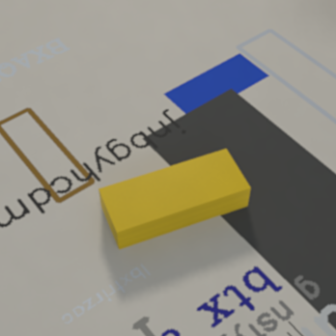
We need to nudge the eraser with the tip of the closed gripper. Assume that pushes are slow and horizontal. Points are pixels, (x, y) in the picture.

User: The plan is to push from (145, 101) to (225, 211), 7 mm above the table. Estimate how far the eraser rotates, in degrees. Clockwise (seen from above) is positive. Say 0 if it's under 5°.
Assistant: 57
